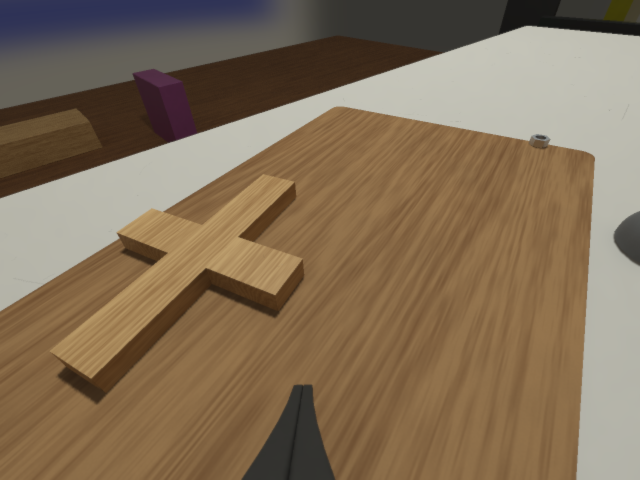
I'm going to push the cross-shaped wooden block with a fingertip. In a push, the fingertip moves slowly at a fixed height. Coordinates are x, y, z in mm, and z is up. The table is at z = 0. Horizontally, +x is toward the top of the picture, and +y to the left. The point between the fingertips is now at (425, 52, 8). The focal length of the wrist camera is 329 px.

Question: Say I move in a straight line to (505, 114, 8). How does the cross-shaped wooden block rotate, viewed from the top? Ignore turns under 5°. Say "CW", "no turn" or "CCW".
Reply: no turn

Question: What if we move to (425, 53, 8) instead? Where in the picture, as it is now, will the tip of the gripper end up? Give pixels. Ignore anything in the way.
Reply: (301, 389)

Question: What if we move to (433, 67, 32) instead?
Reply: (257, 335)

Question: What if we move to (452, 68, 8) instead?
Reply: (270, 329)

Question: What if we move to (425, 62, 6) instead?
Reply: (278, 392)

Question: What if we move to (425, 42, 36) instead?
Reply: (328, 351)

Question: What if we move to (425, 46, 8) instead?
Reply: (318, 389)
